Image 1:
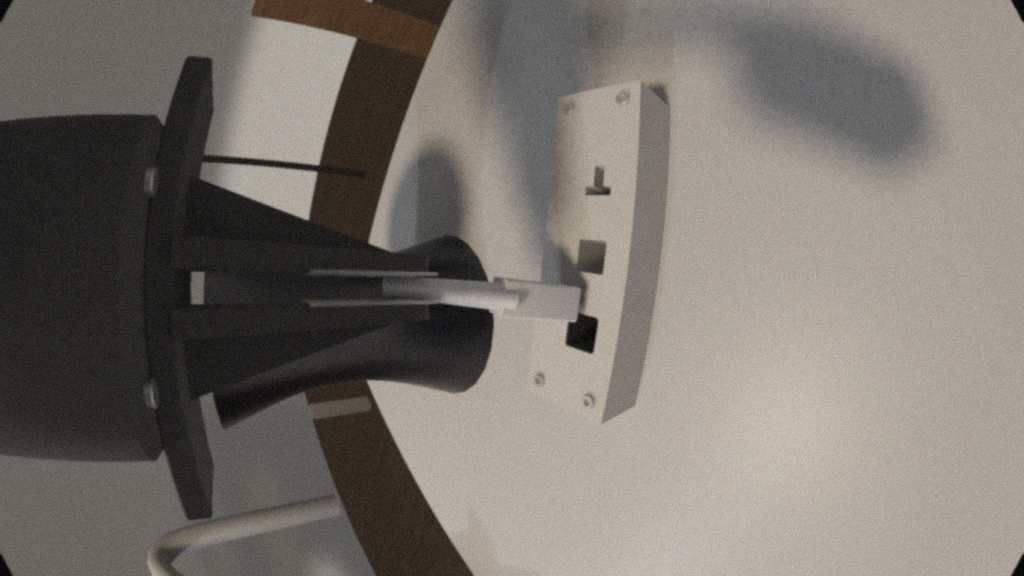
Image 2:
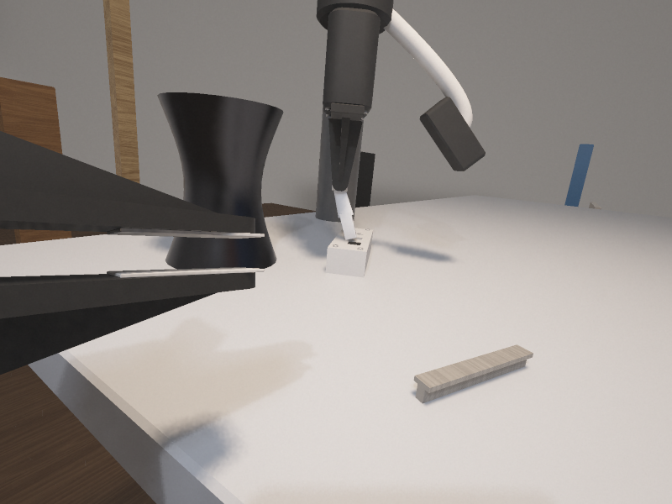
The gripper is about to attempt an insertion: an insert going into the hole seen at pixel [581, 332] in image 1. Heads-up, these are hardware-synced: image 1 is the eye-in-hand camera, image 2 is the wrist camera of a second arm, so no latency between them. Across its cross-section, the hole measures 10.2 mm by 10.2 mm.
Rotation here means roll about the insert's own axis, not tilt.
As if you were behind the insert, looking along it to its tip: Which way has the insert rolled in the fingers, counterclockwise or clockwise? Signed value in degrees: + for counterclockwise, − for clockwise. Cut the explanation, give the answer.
-6
